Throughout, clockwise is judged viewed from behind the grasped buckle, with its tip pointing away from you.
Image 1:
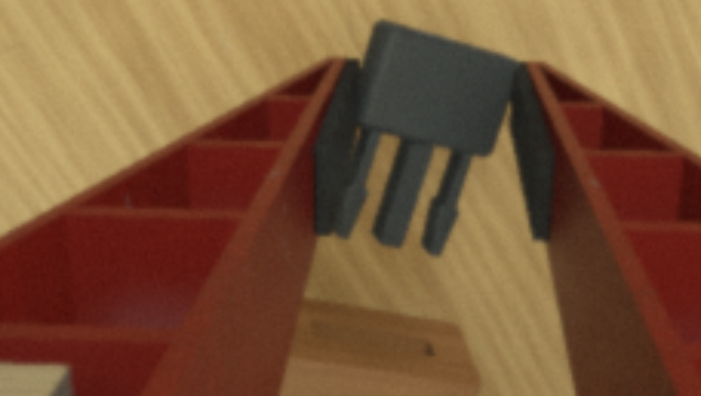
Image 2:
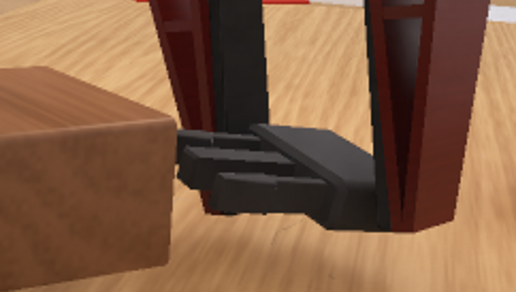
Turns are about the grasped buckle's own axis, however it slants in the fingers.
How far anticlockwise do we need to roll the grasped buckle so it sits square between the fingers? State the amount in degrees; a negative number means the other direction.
-22
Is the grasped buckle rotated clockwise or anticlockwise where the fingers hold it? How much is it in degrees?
22 deg anticlockwise
